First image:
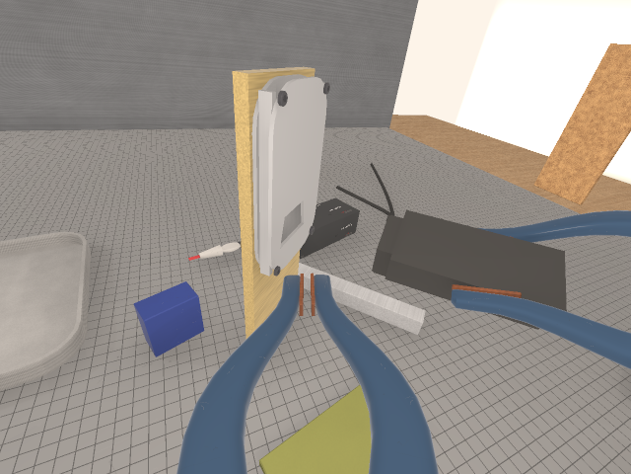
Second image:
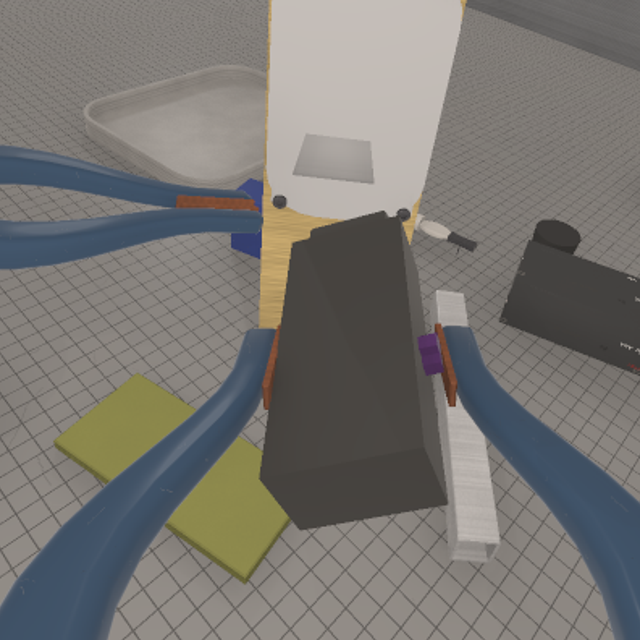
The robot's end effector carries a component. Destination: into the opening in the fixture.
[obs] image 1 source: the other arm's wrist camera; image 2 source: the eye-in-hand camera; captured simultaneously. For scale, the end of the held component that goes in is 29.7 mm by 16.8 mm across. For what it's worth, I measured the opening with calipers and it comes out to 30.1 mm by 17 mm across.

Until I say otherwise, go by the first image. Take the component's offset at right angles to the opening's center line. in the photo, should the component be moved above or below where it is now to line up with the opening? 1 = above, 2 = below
2
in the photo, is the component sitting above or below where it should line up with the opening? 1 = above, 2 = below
1
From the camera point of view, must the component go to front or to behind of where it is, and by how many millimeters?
To front, 6.1 mm
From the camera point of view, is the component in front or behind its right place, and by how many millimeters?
Behind, 6.1 mm
